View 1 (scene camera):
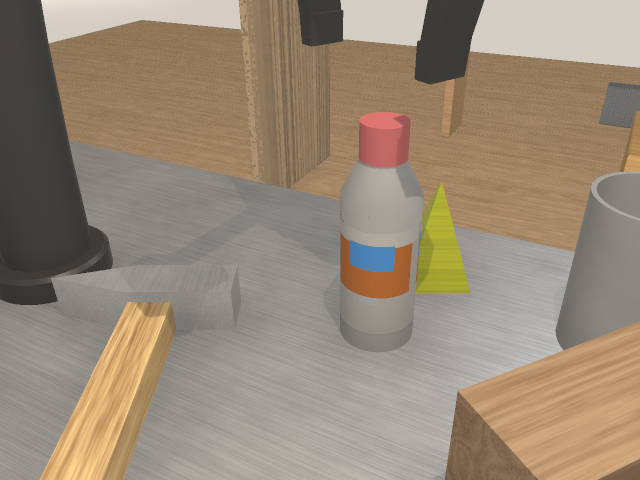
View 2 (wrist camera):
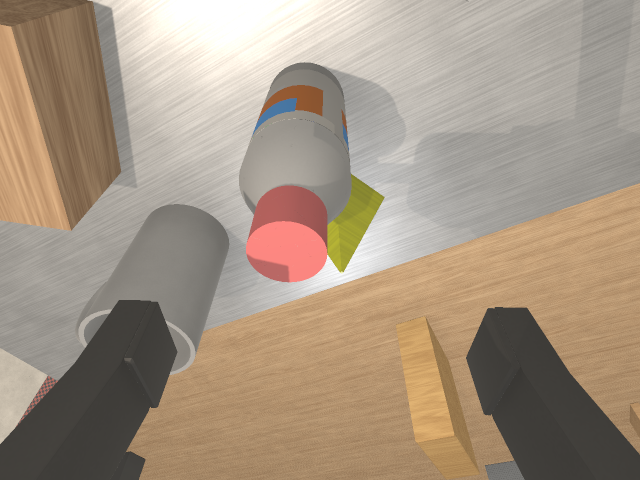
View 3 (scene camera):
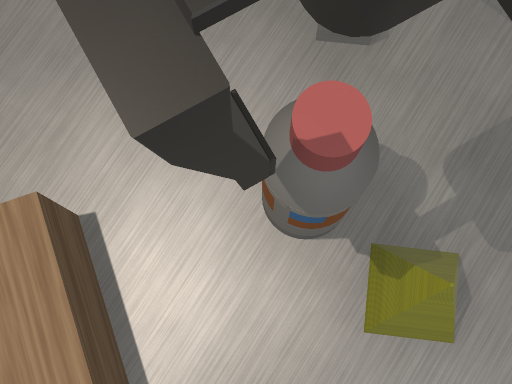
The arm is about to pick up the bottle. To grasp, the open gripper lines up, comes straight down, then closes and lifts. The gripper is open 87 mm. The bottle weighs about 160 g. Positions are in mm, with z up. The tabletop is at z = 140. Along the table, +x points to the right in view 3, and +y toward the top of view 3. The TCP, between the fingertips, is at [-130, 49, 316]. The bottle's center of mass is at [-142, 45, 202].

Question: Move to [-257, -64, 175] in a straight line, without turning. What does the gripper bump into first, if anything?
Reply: The bottle
